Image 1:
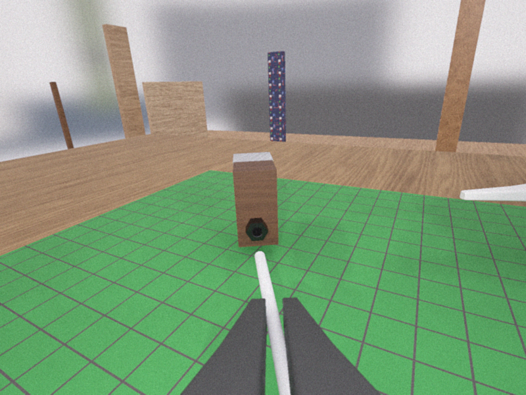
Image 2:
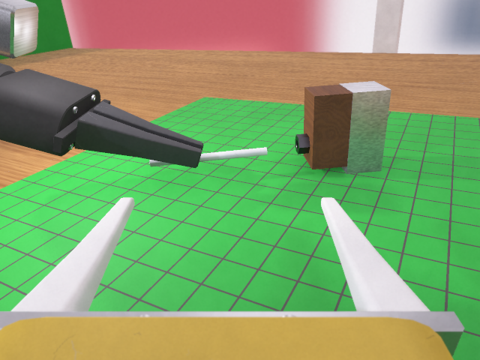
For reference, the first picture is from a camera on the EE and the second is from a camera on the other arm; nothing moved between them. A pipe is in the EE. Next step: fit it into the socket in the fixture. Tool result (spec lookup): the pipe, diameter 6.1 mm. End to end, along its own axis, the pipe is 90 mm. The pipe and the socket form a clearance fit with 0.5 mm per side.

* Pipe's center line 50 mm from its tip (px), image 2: (202, 157)
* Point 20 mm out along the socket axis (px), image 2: (271, 146)
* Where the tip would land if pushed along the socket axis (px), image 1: (257, 236)
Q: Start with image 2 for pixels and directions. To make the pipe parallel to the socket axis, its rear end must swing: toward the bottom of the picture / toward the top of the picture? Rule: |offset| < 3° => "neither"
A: neither
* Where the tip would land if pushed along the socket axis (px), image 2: (297, 148)
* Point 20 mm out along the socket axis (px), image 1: (258, 247)
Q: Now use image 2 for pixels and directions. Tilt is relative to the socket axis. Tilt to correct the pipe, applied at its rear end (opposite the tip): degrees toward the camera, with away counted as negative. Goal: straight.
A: -3°
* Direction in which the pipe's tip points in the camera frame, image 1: [-0.12, -0.34, 0.93]
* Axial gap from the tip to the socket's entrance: 24.1 mm
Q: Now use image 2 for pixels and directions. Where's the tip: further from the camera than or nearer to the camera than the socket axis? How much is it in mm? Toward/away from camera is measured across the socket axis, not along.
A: Further, 1.3 mm
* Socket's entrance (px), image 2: (297, 144)
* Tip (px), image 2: (266, 151)
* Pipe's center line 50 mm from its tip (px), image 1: (272, 315)
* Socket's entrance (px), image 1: (257, 232)
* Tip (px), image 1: (259, 255)
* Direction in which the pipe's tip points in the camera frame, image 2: [0.99, -0.11, 0.09]
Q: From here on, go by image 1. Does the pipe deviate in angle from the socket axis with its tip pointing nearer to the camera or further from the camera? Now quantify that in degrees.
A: 0°
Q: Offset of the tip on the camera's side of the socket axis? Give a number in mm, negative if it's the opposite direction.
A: -3.6
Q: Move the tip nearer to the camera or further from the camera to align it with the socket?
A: Nearer
